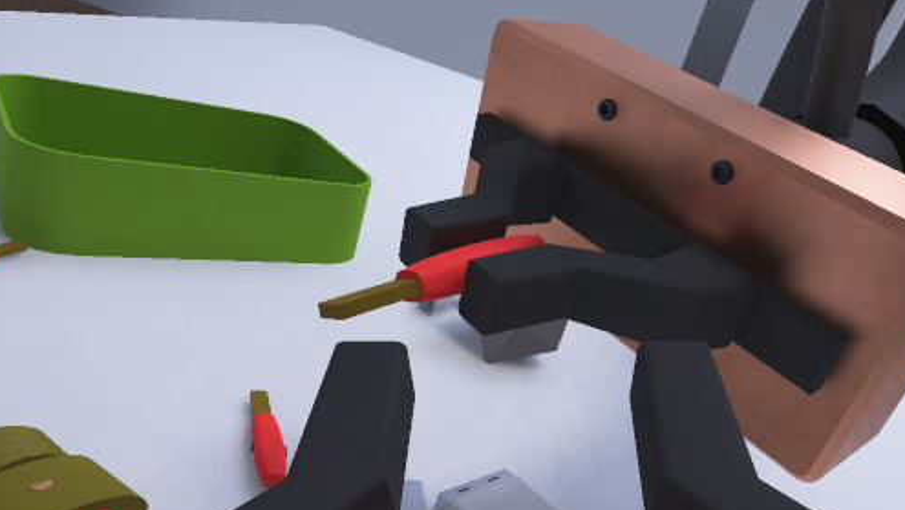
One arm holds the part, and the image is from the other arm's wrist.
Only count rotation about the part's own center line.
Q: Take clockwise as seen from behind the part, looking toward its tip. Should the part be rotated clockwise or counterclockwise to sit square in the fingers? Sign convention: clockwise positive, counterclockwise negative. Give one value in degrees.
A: -29
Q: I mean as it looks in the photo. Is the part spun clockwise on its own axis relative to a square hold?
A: No
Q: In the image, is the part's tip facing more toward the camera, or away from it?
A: Toward
